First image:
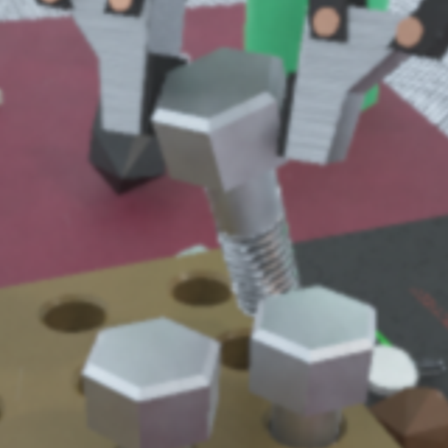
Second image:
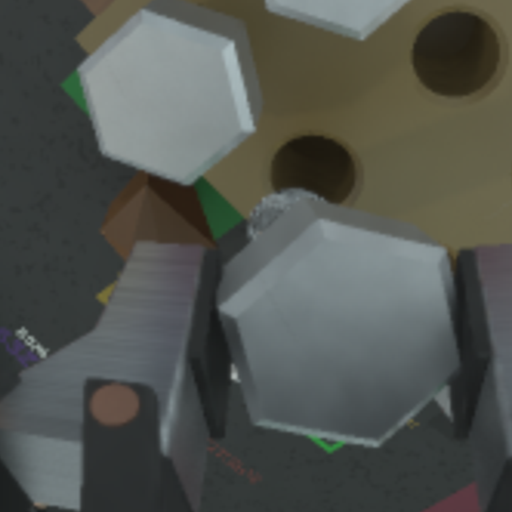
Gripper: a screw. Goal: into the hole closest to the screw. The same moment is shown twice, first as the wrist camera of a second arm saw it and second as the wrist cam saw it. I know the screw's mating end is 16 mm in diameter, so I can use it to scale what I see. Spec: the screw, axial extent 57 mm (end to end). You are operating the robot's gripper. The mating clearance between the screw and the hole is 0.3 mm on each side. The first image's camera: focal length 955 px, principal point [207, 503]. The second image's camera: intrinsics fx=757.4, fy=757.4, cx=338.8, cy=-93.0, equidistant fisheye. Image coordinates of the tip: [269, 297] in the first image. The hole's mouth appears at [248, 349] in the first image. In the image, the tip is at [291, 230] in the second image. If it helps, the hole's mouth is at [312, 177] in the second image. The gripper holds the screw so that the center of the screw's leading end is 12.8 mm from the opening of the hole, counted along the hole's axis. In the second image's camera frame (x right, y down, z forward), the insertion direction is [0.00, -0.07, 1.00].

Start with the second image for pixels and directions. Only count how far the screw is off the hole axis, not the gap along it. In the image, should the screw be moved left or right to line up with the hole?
Right
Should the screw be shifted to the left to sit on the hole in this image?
No
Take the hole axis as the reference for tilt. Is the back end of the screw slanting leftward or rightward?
It slants rightward.
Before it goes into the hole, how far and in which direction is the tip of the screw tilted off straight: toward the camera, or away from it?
16.1° away from the camera
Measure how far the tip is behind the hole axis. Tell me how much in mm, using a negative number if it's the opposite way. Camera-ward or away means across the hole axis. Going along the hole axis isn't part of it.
5.0
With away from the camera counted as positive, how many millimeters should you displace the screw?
-5.0 mm
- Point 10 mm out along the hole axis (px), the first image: [250, 314]
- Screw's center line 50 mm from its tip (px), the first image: [223, 112]
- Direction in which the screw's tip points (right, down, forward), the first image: [0.24, 0.58, 0.78]
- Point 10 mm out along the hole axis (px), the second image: [310, 200]
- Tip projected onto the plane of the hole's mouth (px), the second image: [295, 199]
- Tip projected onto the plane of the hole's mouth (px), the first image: [266, 342]
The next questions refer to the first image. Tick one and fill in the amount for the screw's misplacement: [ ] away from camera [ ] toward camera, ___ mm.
Away from camera, 3.6 mm
